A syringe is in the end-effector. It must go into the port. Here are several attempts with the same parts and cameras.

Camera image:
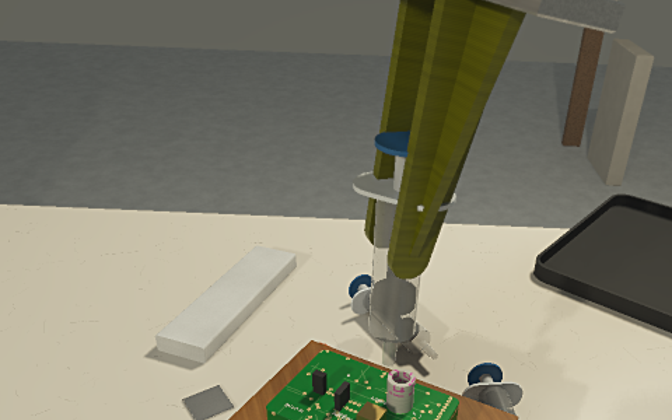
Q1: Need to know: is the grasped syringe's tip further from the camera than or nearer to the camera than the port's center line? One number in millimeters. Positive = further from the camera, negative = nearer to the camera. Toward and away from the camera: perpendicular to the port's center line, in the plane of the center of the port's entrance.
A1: 5.0

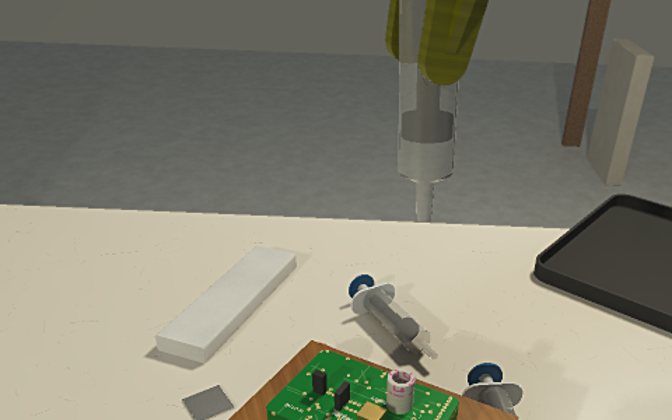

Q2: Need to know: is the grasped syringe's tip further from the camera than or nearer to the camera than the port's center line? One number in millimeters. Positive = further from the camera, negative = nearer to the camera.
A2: 1.5

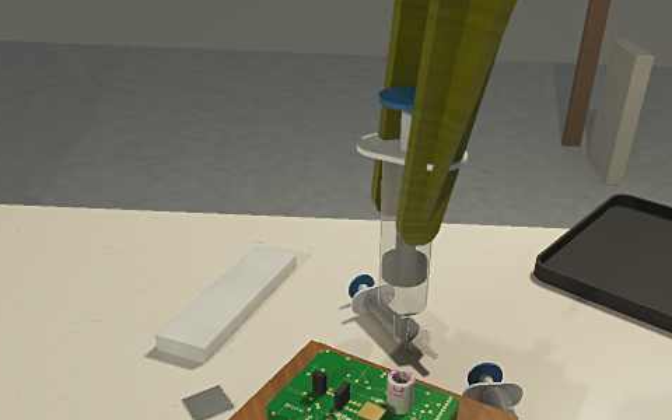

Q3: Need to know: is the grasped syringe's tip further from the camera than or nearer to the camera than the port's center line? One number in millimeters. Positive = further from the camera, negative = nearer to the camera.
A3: 0.3

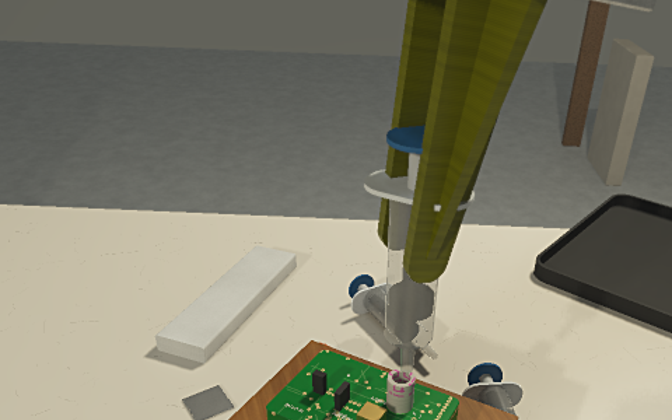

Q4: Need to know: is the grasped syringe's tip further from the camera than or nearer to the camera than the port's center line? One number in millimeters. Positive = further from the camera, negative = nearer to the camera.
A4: -4.2

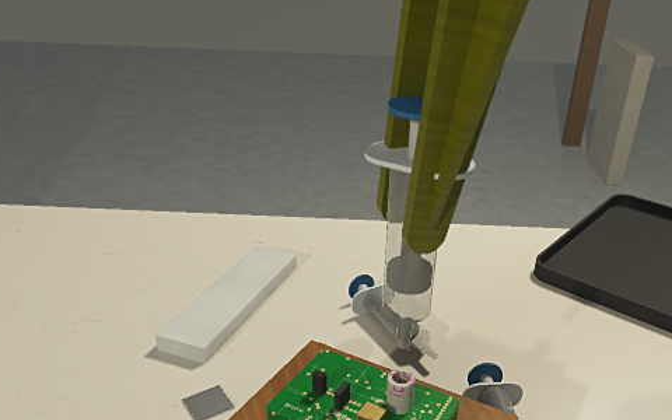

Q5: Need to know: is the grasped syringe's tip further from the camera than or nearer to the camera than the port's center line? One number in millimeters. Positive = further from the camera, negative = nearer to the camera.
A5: -0.2

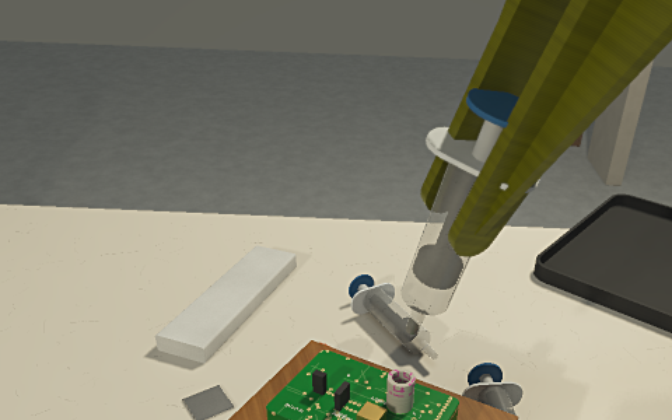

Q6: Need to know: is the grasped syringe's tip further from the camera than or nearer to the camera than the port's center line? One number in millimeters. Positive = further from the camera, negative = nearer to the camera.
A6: -0.1

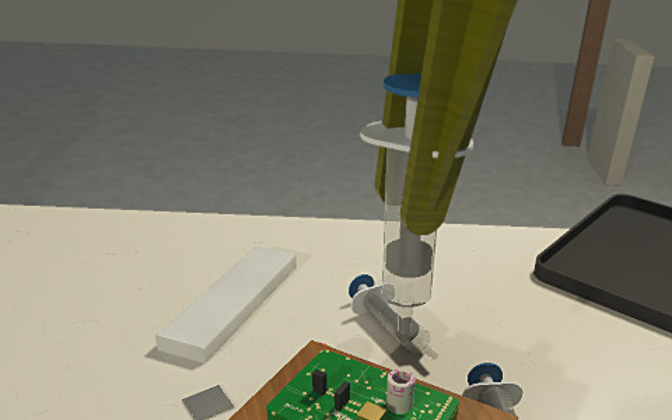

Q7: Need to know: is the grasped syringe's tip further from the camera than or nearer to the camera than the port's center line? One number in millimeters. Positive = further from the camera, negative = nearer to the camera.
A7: 0.0

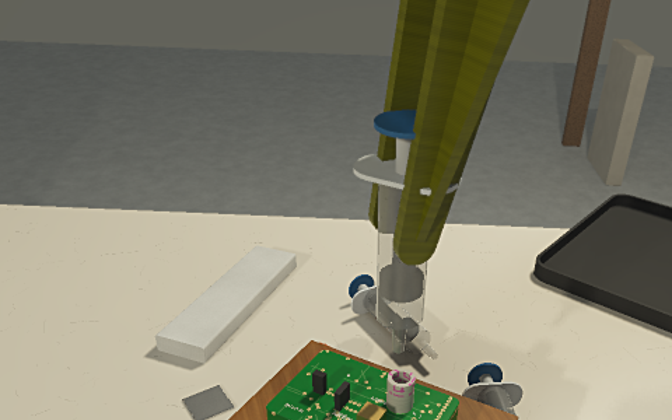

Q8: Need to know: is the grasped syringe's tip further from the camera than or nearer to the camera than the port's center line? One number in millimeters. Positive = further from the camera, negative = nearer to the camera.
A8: 3.6
